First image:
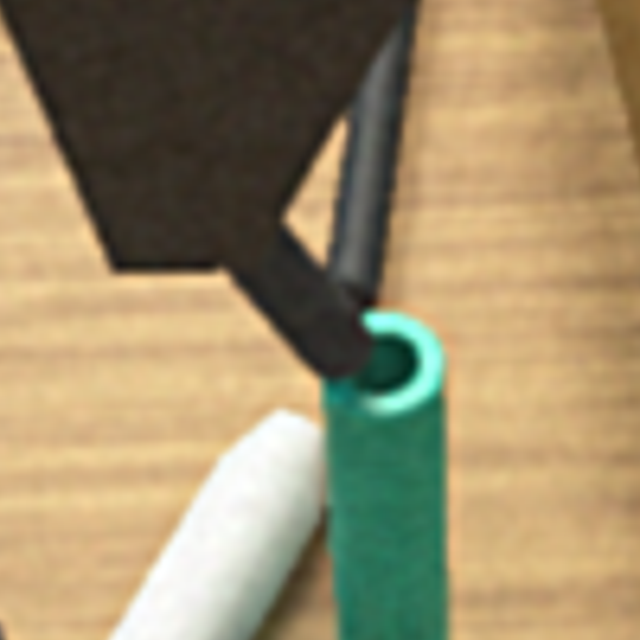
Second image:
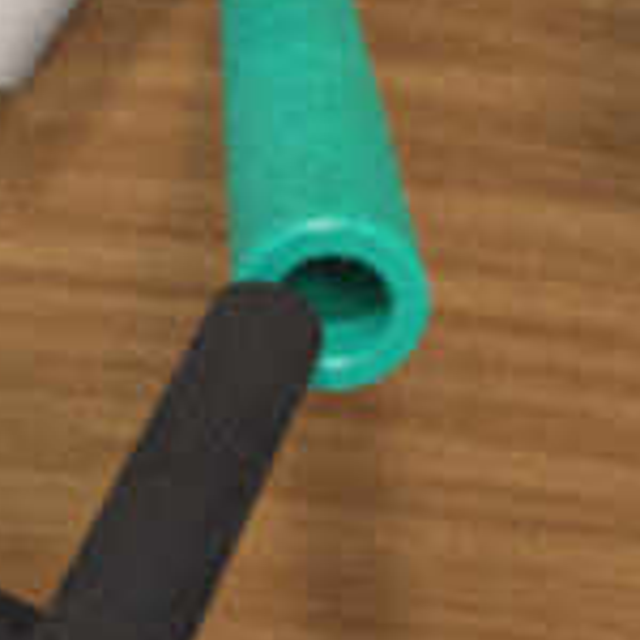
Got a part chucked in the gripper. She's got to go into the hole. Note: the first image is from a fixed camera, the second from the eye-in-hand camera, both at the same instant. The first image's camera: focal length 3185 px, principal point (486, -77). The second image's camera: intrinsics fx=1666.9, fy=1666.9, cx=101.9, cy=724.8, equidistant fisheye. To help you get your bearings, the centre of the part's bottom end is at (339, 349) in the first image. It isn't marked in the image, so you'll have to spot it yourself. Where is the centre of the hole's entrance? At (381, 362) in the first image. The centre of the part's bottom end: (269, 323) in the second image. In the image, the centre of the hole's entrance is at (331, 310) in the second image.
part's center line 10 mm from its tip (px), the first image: (300, 301)
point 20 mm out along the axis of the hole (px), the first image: (375, 220)
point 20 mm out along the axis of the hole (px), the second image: (360, 527)
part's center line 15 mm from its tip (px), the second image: (178, 506)
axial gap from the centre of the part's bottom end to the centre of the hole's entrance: 2 mm
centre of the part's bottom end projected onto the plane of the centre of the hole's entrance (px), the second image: (267, 303)
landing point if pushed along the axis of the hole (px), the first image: (340, 364)
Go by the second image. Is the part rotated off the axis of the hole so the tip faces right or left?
right
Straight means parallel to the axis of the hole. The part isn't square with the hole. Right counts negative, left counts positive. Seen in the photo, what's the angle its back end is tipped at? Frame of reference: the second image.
19°
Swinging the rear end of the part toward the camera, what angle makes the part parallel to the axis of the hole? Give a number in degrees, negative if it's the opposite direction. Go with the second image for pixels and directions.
6
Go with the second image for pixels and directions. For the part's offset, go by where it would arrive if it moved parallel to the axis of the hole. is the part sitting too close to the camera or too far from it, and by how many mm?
too close to the camera, 1 mm
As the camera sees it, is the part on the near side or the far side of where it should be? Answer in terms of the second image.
the near side
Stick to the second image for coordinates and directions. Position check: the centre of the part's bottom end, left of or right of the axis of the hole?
left
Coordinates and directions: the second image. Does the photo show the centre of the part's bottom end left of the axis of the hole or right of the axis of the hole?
left
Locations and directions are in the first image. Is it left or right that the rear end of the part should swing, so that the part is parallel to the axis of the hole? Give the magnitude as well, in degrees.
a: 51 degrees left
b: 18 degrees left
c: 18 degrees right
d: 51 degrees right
c
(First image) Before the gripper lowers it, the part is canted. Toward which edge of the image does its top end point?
Left
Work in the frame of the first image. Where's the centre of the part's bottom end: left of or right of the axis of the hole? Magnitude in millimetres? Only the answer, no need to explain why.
left, 4 mm
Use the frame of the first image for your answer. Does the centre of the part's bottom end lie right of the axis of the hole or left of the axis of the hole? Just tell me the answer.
left
